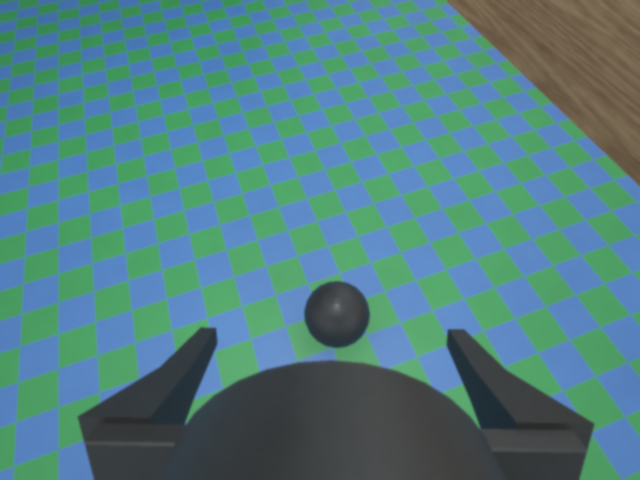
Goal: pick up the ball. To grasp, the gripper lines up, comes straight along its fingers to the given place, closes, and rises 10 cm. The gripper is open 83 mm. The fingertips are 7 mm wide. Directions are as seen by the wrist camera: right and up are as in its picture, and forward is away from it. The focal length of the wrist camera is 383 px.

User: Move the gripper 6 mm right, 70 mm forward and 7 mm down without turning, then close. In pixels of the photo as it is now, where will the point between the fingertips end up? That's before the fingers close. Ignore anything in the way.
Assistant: [338, 315]

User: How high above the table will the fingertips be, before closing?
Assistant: 15 mm

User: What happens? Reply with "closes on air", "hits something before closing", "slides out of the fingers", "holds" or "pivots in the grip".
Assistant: holds
